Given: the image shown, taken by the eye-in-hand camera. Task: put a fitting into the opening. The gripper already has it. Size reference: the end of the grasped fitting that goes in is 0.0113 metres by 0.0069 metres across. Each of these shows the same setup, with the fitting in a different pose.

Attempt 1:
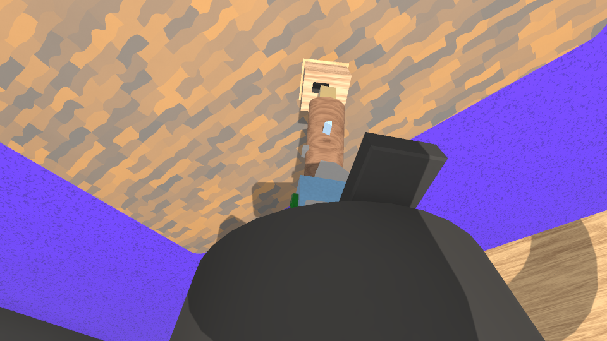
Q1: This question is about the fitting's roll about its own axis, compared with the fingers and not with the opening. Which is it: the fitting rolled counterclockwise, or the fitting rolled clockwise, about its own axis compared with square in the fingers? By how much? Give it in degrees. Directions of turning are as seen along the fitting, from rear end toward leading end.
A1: counterclockwise, 3°

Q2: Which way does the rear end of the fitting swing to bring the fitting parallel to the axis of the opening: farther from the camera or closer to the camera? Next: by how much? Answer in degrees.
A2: closer, 8°

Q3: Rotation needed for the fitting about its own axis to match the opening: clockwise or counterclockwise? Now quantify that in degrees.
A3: counterclockwise, 1°
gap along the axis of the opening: 10.5 mm

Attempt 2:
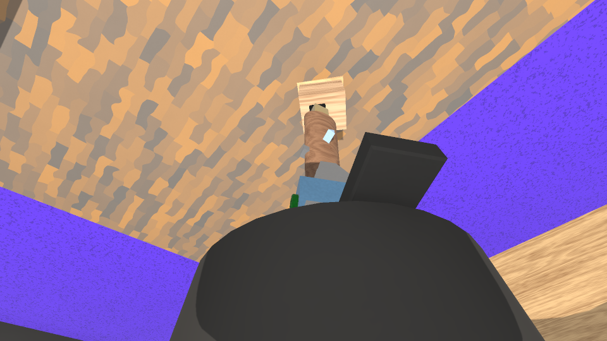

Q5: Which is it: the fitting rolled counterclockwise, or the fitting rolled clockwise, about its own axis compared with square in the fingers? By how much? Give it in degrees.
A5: clockwise, 14°

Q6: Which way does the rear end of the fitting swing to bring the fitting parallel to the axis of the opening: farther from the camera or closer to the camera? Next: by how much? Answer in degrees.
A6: farther, 1°

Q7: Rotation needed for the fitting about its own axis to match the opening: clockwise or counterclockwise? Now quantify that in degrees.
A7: counterclockwise, 32°
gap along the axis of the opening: 1.1 mm

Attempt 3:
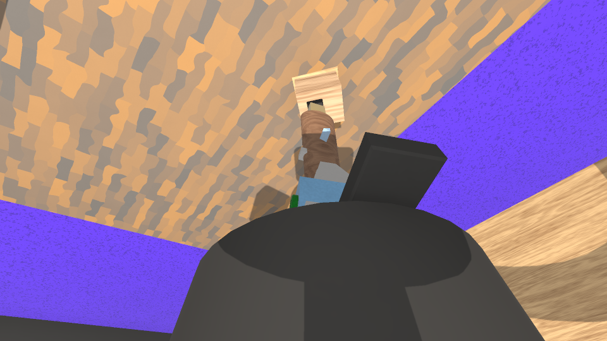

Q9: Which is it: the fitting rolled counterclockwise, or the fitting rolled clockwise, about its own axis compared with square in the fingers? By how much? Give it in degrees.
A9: clockwise, 6°

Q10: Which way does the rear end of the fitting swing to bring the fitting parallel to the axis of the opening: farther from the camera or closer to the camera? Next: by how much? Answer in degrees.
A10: farther, 7°

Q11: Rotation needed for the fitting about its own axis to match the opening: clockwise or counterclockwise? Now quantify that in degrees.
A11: counterclockwise, 28°
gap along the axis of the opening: 5.8 mm

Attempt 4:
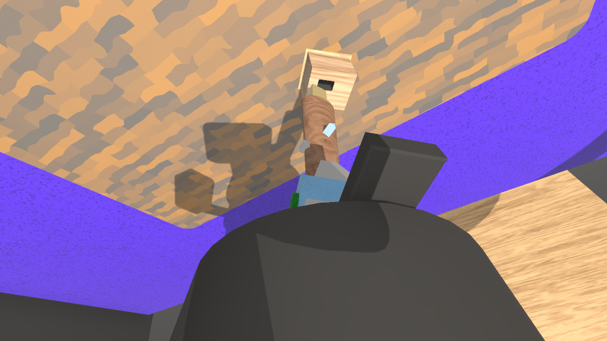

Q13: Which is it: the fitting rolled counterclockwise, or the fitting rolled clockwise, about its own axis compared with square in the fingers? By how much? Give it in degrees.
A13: clockwise, 17°

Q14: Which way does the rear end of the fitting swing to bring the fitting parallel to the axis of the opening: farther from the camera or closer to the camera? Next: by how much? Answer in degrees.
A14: farther, 4°

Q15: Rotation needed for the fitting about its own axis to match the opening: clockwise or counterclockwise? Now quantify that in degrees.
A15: counterclockwise, 17°
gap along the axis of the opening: 9.5 mm

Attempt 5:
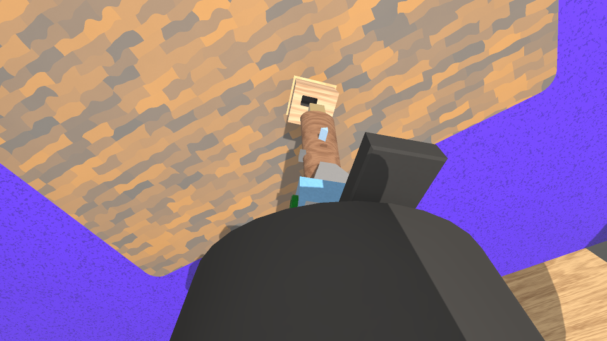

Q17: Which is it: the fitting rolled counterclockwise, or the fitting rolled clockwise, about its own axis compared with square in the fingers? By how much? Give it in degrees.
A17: 0°

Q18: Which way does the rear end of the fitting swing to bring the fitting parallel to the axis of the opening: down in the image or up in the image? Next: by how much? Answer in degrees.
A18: up, 9°

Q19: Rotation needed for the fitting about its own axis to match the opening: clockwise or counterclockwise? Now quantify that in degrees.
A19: clockwise, 2°

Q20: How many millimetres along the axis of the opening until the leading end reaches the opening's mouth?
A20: Unclear from nearly end-on: probably 0 to 19 mm. A look from the side would help.

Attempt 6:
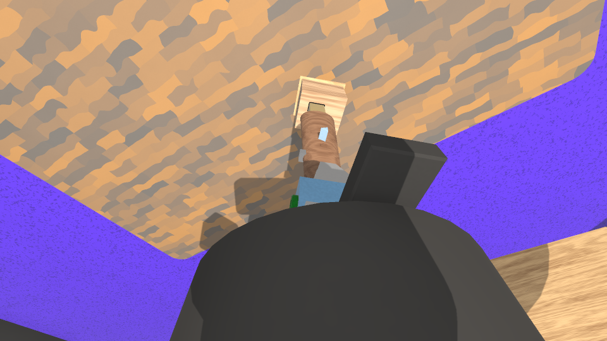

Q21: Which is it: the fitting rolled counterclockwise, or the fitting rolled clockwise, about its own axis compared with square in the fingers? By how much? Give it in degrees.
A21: 0°

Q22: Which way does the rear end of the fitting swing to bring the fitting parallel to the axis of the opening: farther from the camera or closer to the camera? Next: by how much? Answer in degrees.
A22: 0°

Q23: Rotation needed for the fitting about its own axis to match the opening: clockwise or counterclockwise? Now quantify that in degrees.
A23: 0°
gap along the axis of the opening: 0.1 mm

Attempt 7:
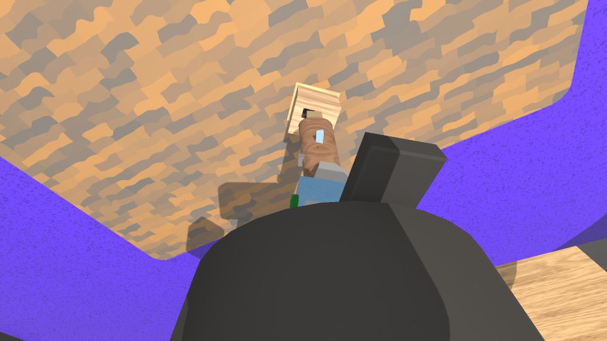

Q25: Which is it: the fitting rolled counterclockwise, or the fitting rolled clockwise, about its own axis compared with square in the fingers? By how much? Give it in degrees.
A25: counterclockwise, 8°

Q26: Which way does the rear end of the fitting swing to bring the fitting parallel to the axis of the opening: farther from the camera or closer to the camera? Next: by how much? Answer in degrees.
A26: farther, 2°

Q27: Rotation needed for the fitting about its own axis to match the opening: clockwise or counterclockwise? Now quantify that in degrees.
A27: clockwise, 12°
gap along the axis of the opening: 0.3 mm
